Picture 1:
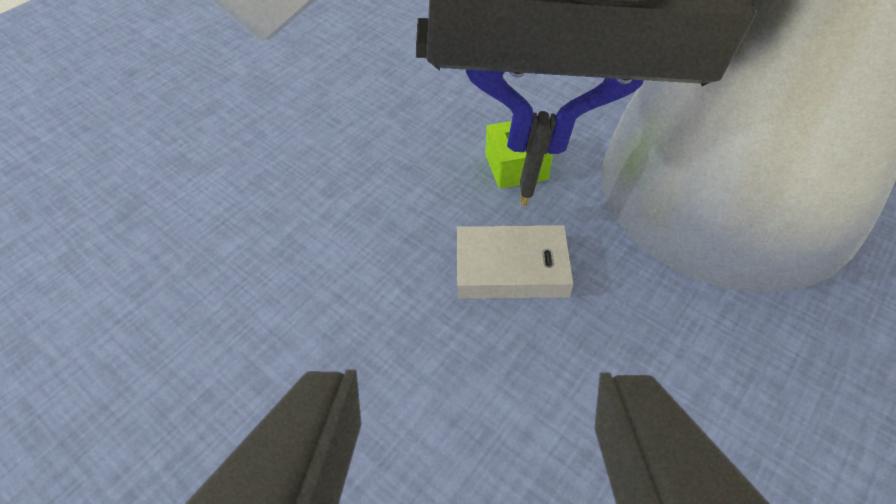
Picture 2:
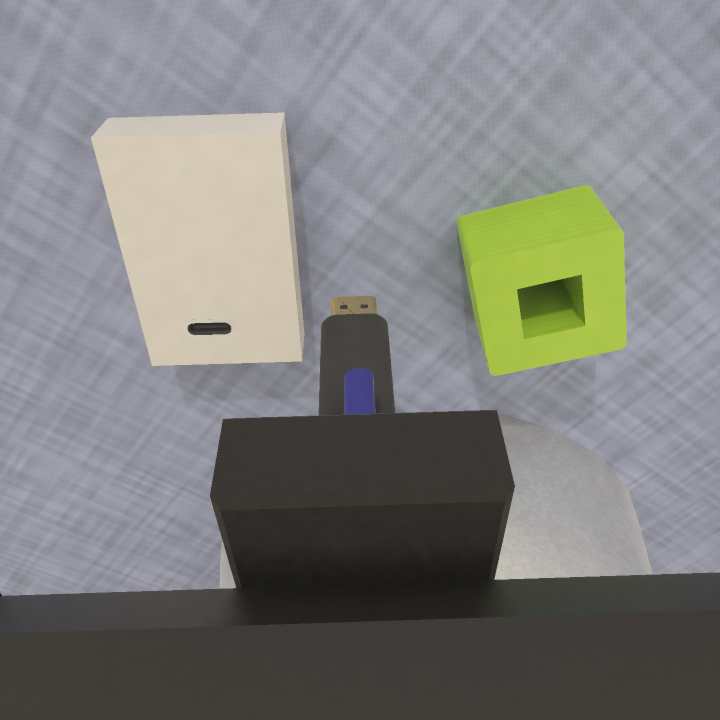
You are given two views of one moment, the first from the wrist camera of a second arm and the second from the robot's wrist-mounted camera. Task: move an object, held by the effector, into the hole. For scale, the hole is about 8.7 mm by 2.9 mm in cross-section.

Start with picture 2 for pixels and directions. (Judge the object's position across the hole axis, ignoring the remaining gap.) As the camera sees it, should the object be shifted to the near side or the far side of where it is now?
the far side

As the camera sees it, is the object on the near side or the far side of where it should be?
the near side

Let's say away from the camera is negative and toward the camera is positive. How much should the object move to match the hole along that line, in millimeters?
-14 mm

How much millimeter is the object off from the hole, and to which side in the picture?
26 mm to the right

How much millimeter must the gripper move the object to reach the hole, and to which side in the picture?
26 mm to the left

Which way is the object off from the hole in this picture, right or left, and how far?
Right, 26 mm

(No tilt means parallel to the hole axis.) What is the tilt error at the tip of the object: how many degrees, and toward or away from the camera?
5° toward the camera
